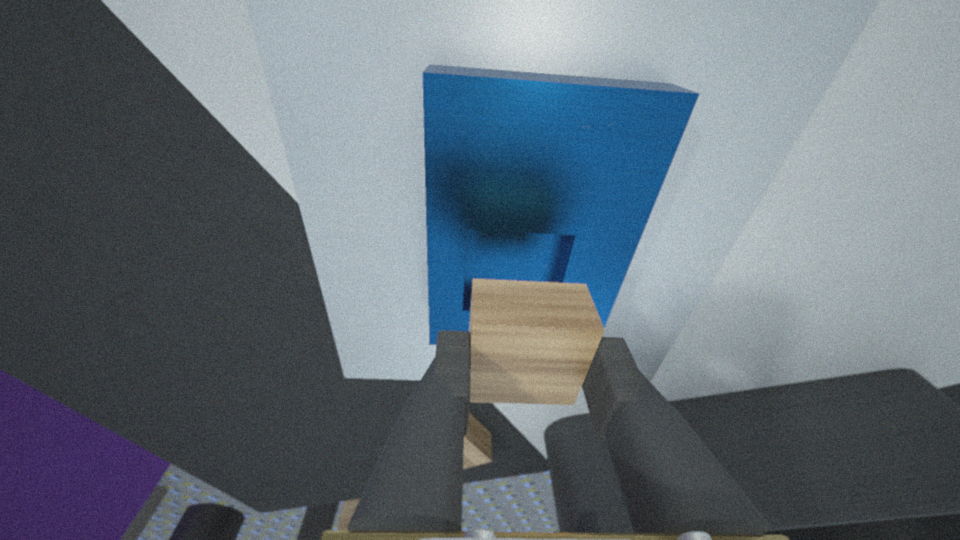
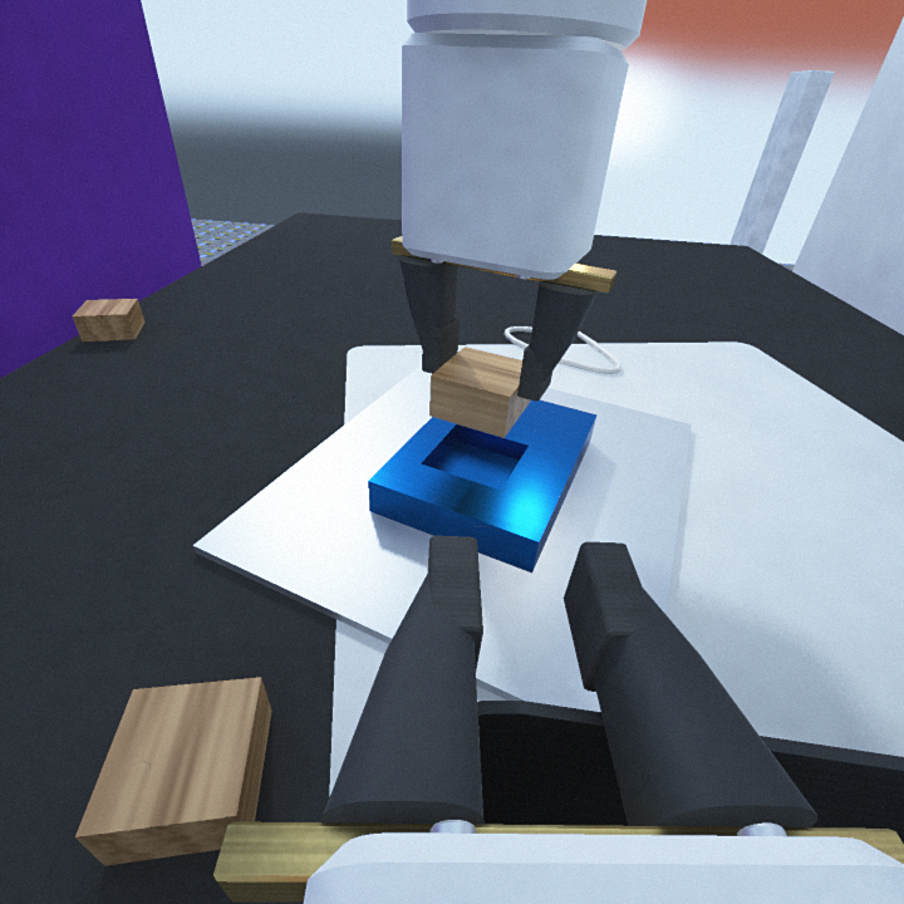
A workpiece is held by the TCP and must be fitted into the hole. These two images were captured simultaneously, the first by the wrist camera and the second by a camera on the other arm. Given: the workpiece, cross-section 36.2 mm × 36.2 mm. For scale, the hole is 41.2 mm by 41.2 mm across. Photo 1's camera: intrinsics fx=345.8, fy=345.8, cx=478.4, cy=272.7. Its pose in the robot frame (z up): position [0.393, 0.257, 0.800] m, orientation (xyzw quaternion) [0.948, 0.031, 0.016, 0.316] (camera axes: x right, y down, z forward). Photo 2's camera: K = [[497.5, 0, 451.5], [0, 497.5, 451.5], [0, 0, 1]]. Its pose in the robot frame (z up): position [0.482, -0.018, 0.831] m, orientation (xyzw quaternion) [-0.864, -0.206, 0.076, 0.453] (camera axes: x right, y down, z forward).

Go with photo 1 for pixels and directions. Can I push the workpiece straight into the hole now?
Yes. It's lined up and straight, so push it straight in.
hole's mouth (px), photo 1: [514, 276]
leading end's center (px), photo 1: [521, 321]
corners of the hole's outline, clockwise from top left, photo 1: [466, 229], [575, 235], [554, 314], [462, 310]
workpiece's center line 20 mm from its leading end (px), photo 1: [528, 369]
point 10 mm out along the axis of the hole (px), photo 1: [516, 291]
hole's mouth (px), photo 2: [476, 454]
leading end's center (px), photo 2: [481, 408]
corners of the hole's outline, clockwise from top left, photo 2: [456, 424], [528, 445], [500, 490], [420, 463]
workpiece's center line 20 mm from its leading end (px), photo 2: [485, 369]
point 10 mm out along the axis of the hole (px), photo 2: [478, 437]
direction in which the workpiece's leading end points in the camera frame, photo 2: [-0.05, 0.81, 0.58]
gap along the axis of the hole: 26 mm
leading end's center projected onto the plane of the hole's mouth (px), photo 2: [476, 454]
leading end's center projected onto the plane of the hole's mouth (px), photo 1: [514, 276]

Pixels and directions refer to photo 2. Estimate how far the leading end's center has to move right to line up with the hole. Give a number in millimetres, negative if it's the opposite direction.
0

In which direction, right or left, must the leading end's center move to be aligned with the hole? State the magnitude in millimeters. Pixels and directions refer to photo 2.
0 mm
